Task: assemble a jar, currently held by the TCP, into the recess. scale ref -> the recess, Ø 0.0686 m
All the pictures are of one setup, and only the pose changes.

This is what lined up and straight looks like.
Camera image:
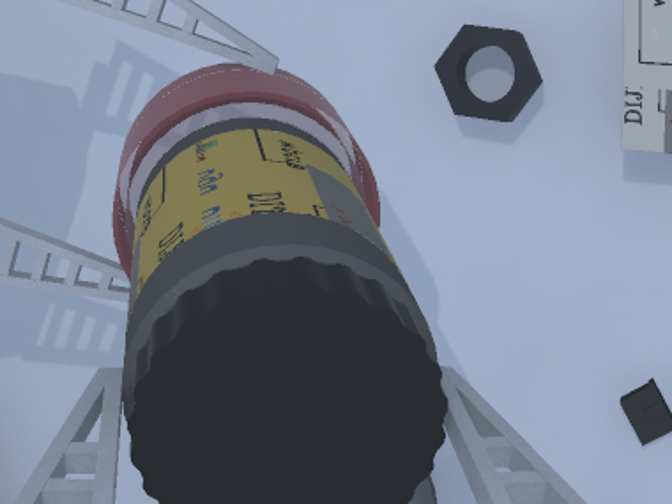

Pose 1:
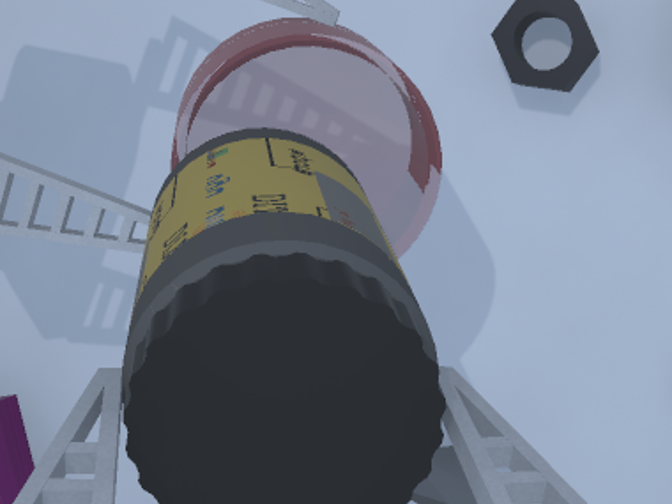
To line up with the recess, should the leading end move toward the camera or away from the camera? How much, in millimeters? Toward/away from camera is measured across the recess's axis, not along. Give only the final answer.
15 mm toward
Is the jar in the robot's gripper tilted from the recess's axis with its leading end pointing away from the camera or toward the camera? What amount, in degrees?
0°
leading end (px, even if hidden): x=260, y=234
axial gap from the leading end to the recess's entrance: 1 mm

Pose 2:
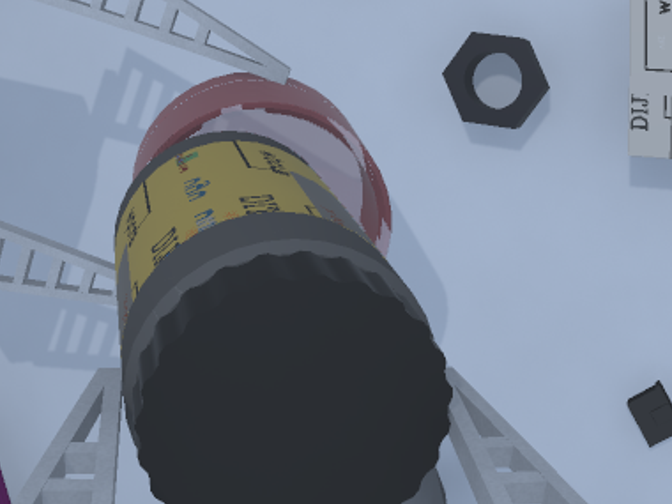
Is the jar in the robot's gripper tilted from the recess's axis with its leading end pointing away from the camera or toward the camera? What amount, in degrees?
2° away
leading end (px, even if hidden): x=225, y=237
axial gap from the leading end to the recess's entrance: 3 mm

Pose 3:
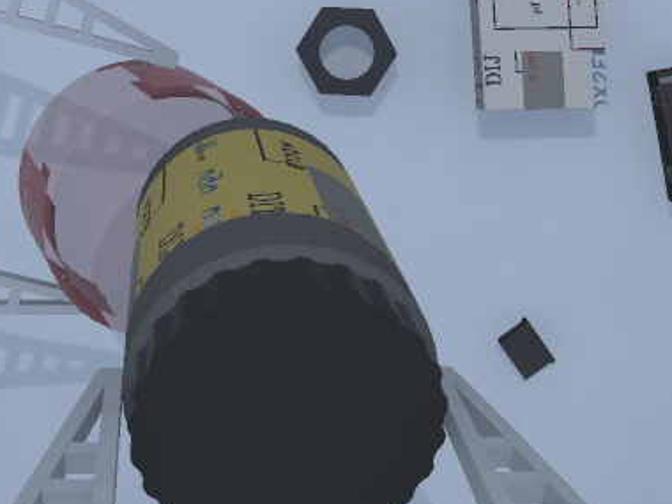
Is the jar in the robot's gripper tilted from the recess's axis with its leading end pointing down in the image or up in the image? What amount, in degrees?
0°
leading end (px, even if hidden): x=247, y=223
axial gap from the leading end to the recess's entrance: 9 mm
